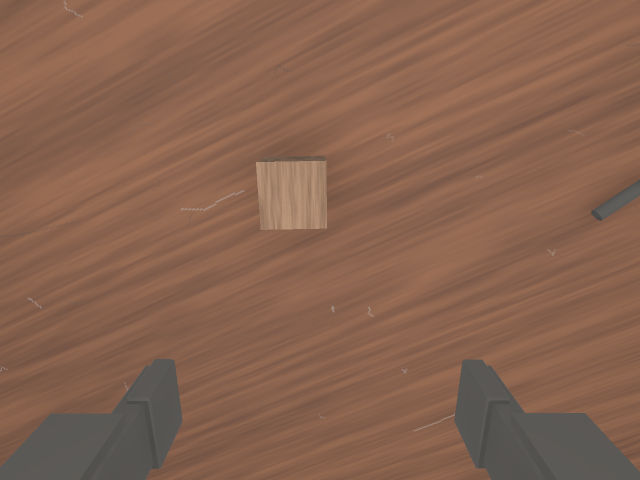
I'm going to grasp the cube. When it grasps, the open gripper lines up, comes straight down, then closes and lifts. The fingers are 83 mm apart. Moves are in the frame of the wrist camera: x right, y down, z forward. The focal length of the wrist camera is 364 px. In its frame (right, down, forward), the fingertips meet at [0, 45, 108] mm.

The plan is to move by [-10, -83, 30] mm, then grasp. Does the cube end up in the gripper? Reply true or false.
true
